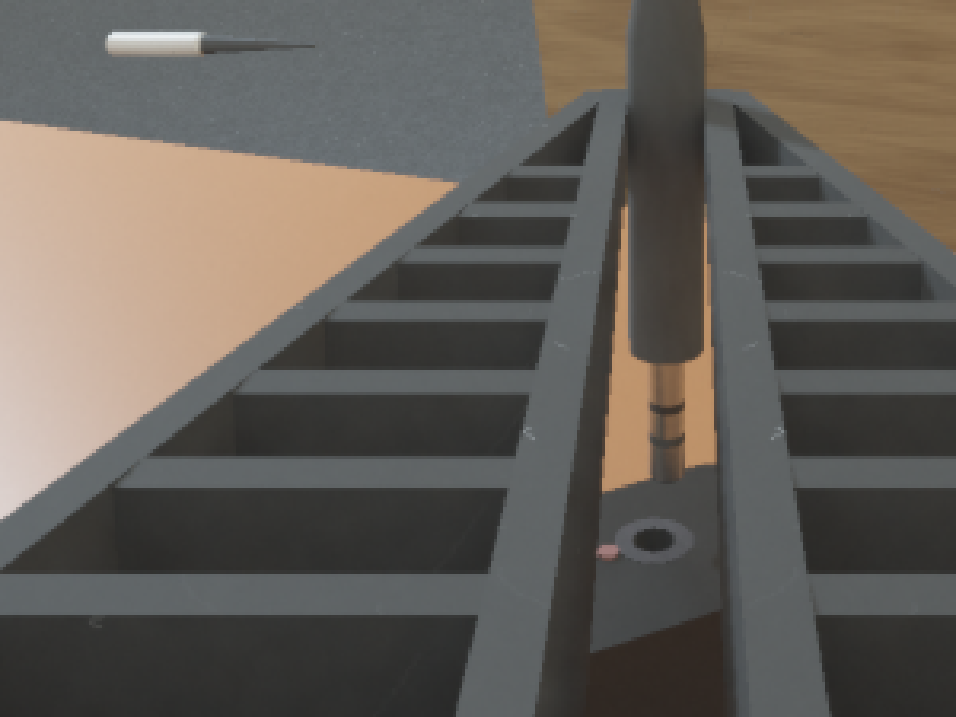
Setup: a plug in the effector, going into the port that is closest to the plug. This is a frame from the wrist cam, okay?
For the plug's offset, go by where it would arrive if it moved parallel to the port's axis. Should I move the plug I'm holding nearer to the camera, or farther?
I should move it nearer.

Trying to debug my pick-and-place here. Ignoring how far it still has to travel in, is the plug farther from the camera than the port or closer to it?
Farther

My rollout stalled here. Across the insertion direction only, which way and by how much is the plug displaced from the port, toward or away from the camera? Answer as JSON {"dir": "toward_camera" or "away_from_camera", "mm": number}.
{"dir": "away_from_camera", "mm": 2.9}

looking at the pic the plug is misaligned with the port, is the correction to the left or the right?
to the left

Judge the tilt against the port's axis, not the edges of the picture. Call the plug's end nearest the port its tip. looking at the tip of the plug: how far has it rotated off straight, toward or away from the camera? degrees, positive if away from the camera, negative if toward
+3°
